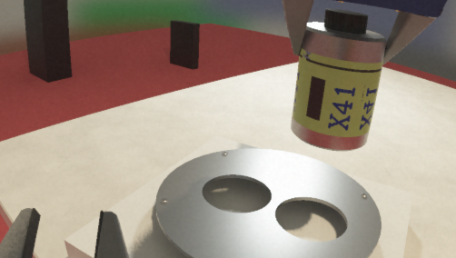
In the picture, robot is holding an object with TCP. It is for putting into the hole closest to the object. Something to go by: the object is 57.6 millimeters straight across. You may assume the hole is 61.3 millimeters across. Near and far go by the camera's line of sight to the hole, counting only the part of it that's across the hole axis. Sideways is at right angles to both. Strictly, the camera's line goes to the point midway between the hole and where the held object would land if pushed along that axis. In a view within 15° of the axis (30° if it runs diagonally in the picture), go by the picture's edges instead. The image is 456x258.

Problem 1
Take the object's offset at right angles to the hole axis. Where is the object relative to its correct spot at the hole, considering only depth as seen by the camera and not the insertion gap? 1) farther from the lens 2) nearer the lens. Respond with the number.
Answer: 1
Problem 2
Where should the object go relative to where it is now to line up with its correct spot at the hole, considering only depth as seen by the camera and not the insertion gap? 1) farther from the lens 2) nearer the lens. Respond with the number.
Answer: 2
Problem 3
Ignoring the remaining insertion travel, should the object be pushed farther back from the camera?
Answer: No.
